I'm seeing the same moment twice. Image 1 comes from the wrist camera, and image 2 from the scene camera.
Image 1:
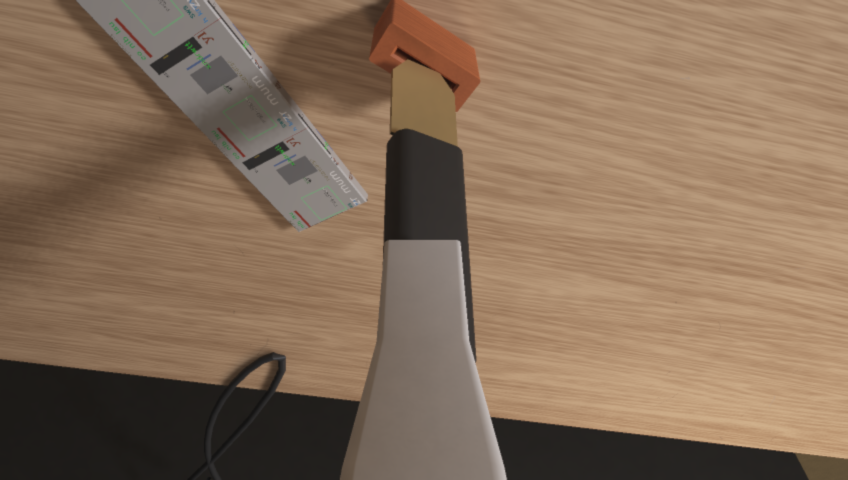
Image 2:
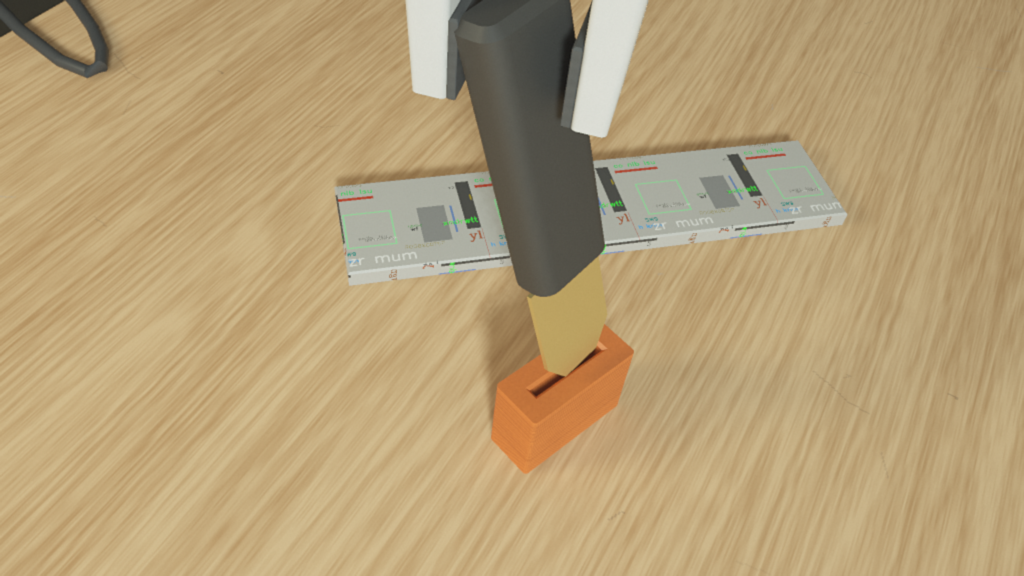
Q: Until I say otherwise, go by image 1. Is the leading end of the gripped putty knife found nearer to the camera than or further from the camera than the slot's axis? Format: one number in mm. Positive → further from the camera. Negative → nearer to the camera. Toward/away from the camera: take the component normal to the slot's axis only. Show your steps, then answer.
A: Image 1: leading end at (423, 67), slot at (425, 70)
Image 2: leading end at (580, 360), slot at (567, 368)
Let g be the gap along the axis, d the offset away from image 1's camera, and s the offset to the right in image 1
s ≈ -0.8 mm
In image 1 it looks -1.1 mm out along the axis: 0.43 g + 0.9 d = -1.1
In image 2 it looks 2.6 mm out along the axis: 0.59 g + 0.03 d - 0.81 s = 2.6
Solving: g = 3.5 mm, d = -2.9 mm
So: -2.9
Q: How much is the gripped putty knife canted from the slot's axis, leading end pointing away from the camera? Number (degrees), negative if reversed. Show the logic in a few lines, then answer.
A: If it were straight, the gripped putty knife would be seen about 25° from end-on
It's seen about 40° from end-on
Its rear end leans 40 - 25 = 15° further from the camera, so its leading end points nearer to the camera
So: -15
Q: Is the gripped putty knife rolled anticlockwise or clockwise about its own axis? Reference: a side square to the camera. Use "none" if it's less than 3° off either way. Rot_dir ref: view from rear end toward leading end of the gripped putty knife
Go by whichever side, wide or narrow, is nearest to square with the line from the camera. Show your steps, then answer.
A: Across its leading end, its midline runs from (407, 60) to (439, 73)
Square to the camera, that would run from (405, 67) to (441, 66)
So it's rolled about 29° clockwise
So: Clockwise
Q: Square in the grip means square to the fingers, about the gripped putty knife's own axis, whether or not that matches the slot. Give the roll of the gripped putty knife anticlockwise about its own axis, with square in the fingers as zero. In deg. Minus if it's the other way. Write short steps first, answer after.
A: Across its leading end, its midline runs from (407, 60) to (439, 73)
Square in the fingers, that would run from (405, 67) to (441, 66)
So it's rolled about 29° clockwise
So: -29
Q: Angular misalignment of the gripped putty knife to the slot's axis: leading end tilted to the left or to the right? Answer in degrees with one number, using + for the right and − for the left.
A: 0
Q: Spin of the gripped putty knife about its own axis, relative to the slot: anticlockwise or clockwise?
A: Anticlockwise
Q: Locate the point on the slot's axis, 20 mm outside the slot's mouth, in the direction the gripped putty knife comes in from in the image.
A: (426, 98)
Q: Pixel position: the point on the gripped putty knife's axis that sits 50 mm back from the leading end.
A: (425, 186)
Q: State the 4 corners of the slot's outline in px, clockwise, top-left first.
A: (397, 48), (456, 85), (452, 91), (393, 54)
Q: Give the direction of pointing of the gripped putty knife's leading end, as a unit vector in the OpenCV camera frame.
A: [-0.01, -0.85, 0.53]
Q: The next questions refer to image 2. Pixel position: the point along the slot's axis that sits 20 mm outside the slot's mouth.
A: (577, 320)
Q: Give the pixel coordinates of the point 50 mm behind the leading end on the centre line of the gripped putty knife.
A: (552, 218)
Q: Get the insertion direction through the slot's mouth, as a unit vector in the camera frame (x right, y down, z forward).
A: [-0.08, 0.65, 0.76]
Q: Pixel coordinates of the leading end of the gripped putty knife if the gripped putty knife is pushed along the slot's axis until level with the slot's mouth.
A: (578, 368)
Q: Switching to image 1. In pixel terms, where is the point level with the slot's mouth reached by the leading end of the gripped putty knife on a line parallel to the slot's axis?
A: (423, 62)
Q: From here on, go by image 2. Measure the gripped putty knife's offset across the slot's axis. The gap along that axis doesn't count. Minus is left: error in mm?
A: 2.9 mm
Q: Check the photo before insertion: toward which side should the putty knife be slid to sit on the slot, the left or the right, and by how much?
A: The left, 2.9 mm
